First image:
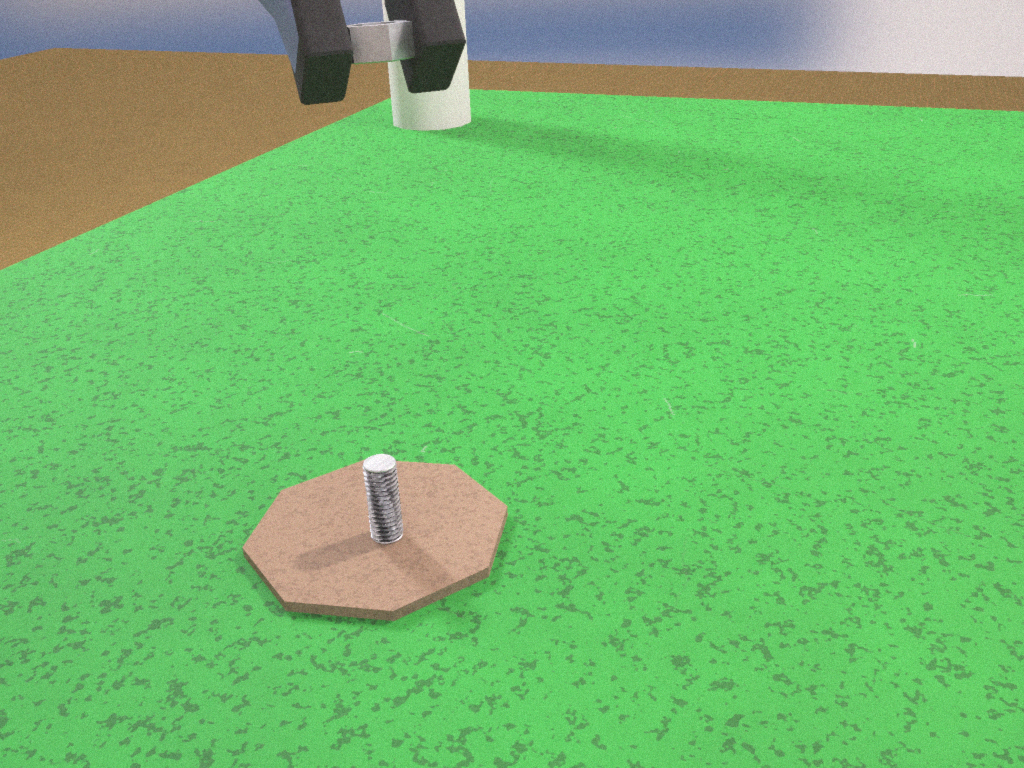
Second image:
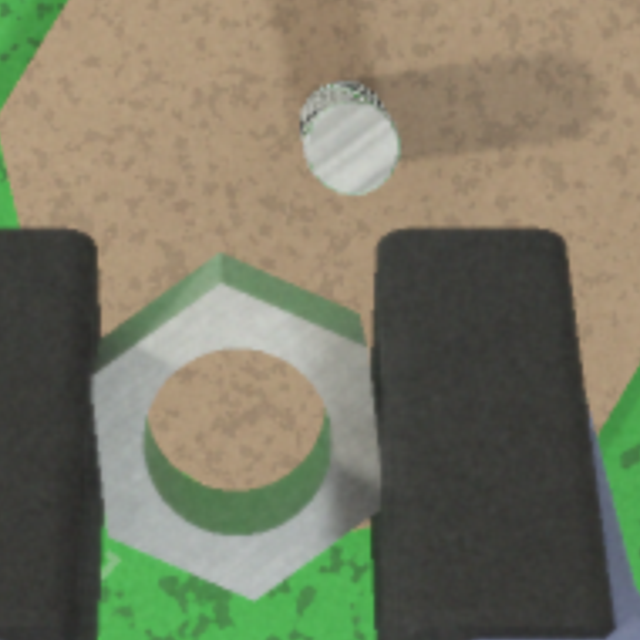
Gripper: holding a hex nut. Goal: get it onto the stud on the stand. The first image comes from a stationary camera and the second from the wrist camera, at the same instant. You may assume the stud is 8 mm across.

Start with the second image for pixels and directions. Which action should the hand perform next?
Tilt the hex nut's tail end 5 degrees toward the top of the picture, pivoting on its leading end. Shift the hex nut 0.0095 m right and 0.0033 m toward the top of the picture. Then slide it straight on.
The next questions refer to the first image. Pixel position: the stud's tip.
(379, 462)
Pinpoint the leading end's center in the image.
(379, 60)
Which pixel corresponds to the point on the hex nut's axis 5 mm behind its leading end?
(375, 33)
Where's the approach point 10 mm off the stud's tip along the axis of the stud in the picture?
(375, 424)
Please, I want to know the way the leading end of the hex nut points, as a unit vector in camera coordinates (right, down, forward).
[0.07, 0.92, 0.39]
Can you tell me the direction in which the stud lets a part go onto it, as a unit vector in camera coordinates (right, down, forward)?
[0.03, 0.89, 0.45]
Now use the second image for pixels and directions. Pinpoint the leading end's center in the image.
(236, 401)
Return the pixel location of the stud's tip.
(352, 147)
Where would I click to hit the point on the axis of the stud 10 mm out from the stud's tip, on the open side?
(358, 160)
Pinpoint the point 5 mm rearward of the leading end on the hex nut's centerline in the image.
(237, 431)
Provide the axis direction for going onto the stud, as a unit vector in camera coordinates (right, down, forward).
[0.00, 0.06, 1.00]
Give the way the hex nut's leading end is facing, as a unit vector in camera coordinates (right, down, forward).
[-0.01, -0.02, 1.00]
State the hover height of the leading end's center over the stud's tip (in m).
0.0890 m
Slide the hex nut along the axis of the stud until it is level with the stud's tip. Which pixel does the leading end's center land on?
(236, 188)
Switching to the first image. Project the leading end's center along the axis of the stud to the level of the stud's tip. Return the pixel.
(414, 446)
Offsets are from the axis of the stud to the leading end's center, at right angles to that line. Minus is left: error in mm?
8.6 mm
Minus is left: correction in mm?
-8.6 mm
